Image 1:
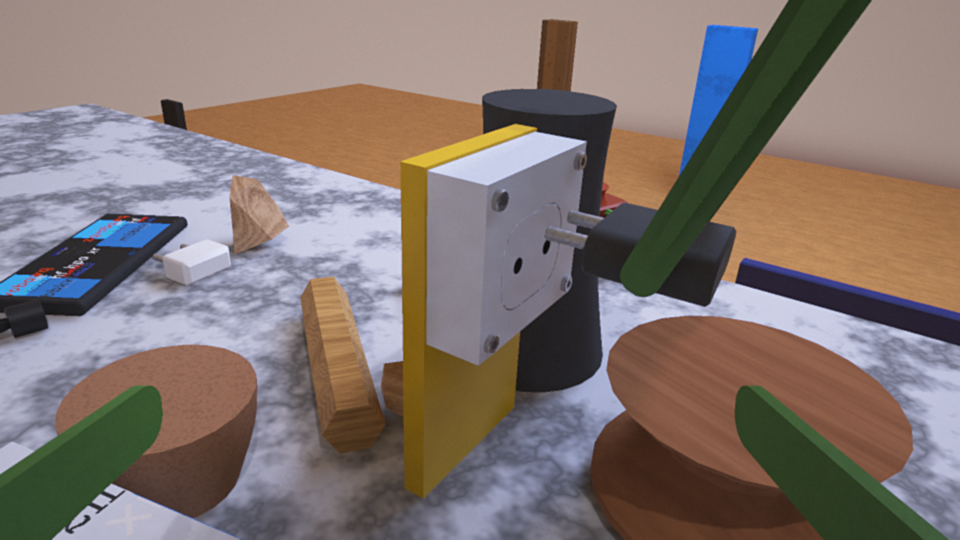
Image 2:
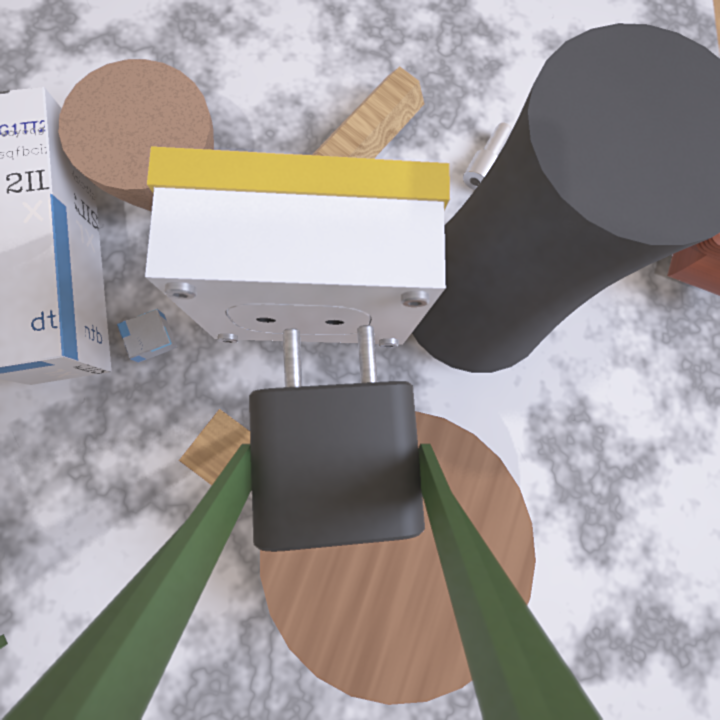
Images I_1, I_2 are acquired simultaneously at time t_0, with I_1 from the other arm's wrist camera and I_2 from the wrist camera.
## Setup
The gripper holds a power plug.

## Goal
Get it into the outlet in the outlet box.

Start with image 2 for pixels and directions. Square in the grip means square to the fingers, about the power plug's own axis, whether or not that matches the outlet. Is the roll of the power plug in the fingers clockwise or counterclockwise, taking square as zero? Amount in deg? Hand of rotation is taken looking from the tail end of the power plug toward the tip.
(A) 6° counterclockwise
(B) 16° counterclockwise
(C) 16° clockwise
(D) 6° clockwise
D

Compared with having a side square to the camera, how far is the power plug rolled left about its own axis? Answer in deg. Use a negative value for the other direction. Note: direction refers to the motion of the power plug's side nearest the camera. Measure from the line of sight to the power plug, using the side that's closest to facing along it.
-2

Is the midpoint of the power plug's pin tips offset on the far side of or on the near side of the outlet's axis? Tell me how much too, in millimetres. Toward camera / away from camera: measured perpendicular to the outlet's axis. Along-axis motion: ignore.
Near side, 10 mm

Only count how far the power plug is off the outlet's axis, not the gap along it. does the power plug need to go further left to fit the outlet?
yes

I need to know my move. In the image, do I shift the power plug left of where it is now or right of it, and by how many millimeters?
Left of it, 7 mm

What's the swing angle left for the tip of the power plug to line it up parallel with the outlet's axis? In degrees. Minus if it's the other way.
-5

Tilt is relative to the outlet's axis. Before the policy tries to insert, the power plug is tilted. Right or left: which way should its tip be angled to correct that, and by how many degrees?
Right, 5 degrees

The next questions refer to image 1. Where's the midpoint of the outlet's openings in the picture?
x=532, y=255

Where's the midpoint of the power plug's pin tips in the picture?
x=558, y=224

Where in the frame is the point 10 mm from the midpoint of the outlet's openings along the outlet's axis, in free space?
x=560, y=264

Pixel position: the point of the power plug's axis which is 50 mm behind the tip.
x=717, y=264

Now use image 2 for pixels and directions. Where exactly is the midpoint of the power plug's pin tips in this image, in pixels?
x=328, y=328

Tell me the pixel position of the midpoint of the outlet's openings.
x=300, y=321

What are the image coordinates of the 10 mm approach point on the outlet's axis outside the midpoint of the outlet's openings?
x=299, y=356

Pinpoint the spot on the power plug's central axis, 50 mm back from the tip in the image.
x=340, y=531

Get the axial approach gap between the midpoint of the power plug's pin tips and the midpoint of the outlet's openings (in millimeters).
4 mm

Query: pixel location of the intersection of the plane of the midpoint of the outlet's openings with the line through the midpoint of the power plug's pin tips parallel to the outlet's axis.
x=328, y=312

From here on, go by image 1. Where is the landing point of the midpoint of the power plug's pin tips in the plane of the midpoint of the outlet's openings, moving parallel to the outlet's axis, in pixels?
x=546, y=221

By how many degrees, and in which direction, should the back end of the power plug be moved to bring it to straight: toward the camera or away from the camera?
5°, toward the camera

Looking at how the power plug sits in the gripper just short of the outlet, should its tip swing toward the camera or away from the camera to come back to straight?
Its tip should swing 5° away from the camera.
